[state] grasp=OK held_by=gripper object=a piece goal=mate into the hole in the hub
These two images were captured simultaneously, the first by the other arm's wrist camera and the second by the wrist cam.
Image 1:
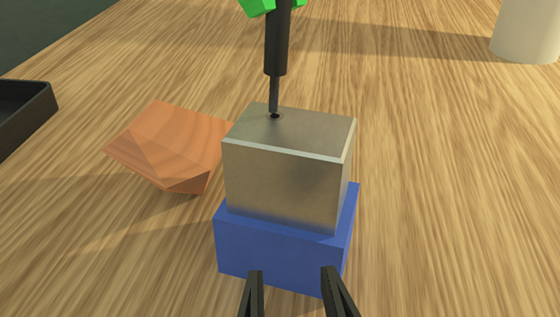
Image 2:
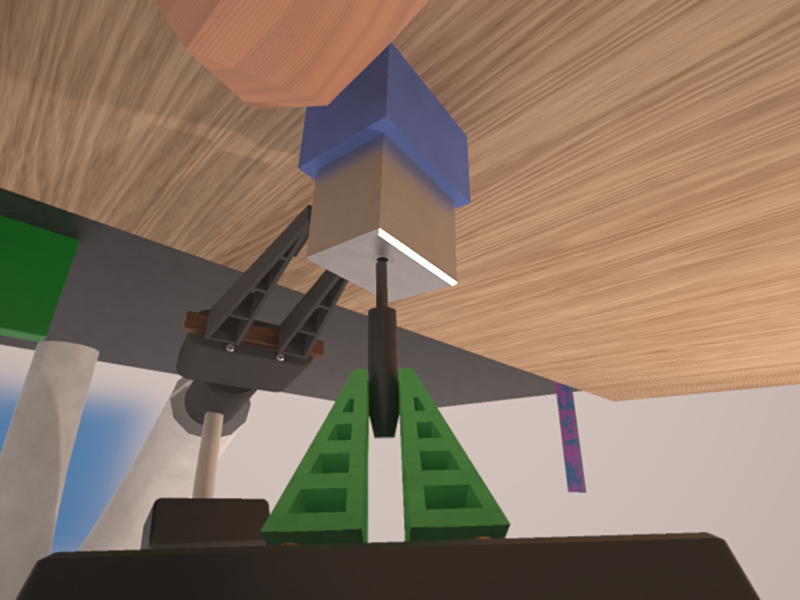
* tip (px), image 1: (272, 111)
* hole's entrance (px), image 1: (274, 115)
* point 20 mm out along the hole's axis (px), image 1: (274, 72)
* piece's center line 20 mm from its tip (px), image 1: (275, 67)
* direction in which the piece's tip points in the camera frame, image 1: [-0.06, 0.82, 0.57]
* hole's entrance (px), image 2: (382, 259)
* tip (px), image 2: (381, 262)
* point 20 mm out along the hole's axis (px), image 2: (380, 313)
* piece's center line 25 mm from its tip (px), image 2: (382, 332)
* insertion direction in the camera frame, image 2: [0.03, -0.92, 0.38]
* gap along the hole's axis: 2 mm
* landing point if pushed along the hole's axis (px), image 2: (381, 258)
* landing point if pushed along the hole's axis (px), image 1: (272, 115)

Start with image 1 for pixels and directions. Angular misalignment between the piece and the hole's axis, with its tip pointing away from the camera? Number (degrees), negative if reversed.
-1.2
